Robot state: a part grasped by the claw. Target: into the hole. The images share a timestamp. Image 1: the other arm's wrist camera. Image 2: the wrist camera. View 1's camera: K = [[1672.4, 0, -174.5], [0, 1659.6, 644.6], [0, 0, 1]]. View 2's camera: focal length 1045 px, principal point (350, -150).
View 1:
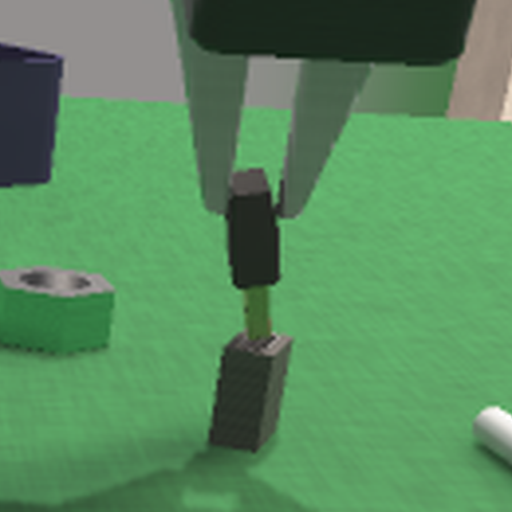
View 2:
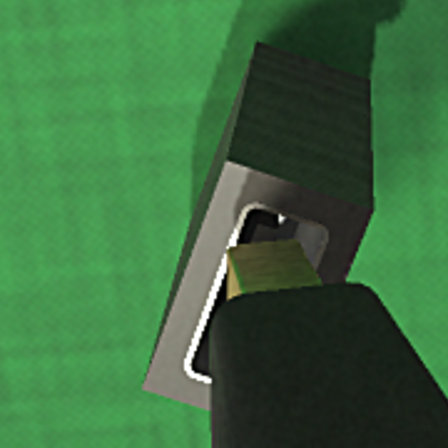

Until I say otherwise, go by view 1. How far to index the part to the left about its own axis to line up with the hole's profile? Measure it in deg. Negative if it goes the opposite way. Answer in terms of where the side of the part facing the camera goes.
20

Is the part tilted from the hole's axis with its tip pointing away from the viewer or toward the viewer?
away

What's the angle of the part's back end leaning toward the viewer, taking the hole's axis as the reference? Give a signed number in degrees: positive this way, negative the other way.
17

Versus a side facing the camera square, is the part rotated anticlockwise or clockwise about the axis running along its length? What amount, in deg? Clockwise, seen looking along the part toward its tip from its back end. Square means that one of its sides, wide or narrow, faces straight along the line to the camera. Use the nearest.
Can't tell exactly from this view: probably between 10° clockwise and 19° anticlockwise. A closer look or another angle would help.

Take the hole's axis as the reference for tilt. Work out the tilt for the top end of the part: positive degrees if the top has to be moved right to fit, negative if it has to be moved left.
+11°

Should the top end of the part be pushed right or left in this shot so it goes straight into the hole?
Right.
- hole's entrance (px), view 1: (258, 341)
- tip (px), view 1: (256, 324)
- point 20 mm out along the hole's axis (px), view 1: (276, 240)
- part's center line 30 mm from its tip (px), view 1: (249, 182)
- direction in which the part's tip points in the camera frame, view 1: [0.21, 0.76, 0.62]
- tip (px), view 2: (265, 340)
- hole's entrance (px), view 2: (255, 301)
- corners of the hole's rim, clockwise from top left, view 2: (249, 205), (326, 230), (261, 394), (187, 370)
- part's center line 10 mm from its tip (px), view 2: (292, 418)
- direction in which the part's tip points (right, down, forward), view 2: [-0.22, 0.05, 0.97]
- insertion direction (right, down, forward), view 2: [0.01, -0.20, 0.98]
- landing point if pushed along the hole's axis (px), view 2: (269, 306)
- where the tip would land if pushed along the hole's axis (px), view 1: (253, 340)
